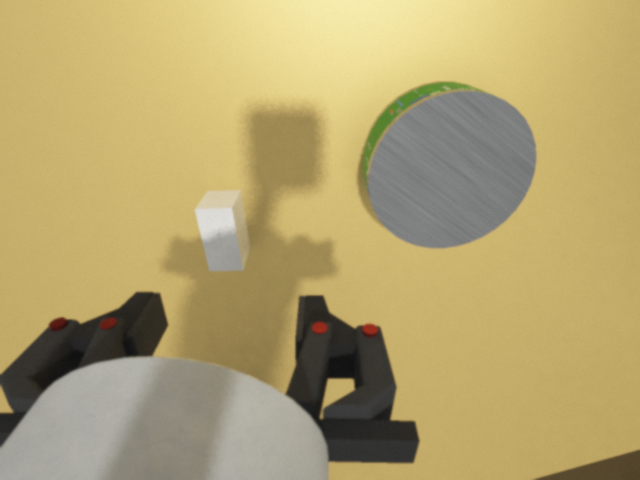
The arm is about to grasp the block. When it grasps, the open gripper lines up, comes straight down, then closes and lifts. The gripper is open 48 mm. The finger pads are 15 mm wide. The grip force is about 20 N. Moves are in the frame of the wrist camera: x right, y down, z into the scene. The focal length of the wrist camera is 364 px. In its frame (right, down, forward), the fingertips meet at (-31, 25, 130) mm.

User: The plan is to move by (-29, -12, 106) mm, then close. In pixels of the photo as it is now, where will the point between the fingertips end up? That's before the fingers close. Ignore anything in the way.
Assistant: (227, 260)

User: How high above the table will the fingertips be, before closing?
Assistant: 17 mm

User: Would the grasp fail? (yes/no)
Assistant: no

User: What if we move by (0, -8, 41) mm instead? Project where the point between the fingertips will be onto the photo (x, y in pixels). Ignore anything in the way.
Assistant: (253, 277)

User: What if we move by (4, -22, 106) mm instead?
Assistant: (277, 244)

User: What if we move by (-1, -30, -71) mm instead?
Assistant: (121, 212)

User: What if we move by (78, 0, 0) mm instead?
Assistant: (449, 310)

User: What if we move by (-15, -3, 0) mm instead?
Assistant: (190, 301)

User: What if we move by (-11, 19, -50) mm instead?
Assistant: (128, 438)

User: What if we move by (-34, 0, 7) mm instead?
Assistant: (146, 306)
